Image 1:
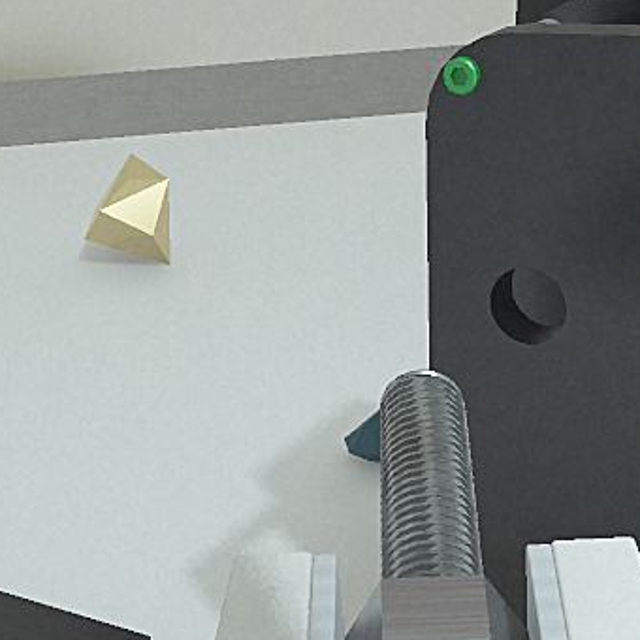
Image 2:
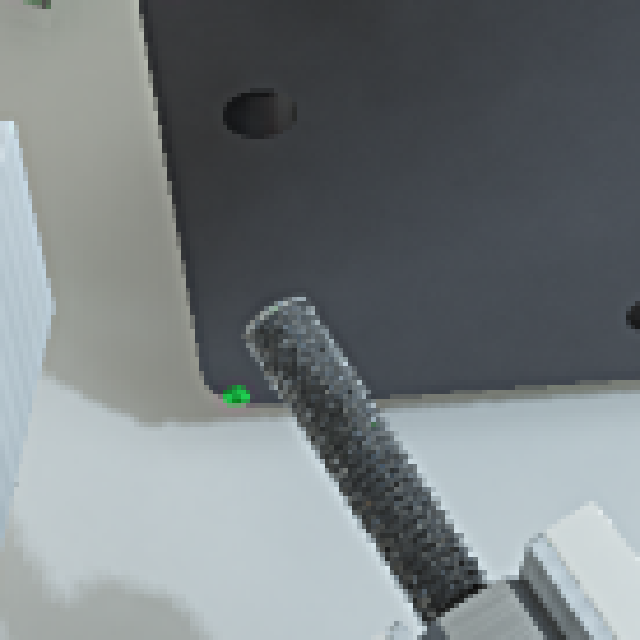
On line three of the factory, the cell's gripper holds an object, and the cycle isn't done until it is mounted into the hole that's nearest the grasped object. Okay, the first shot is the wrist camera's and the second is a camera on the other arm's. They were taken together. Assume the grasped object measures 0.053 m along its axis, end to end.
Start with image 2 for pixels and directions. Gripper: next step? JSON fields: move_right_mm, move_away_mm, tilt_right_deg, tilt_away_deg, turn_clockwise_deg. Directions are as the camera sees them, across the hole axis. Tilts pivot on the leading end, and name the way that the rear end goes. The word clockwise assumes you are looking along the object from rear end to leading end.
{"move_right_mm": -0.1, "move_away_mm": -1.4, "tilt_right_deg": -27, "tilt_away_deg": -8, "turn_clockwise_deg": 0}
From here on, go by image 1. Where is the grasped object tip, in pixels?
(422, 404)
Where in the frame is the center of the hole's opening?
(527, 306)
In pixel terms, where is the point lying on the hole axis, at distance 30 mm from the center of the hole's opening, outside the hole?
(432, 384)
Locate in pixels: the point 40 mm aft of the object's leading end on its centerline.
(435, 623)
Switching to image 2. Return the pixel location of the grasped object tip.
(275, 319)
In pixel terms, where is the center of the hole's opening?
(260, 114)
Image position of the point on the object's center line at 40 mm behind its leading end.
(451, 594)
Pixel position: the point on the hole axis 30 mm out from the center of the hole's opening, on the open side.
(272, 293)
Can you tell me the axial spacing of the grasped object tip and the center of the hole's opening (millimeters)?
33.1 mm
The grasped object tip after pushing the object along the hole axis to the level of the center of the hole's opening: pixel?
(261, 120)
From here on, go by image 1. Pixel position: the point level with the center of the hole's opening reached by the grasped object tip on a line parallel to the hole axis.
(528, 315)
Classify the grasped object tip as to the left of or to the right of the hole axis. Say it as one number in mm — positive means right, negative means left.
0.2
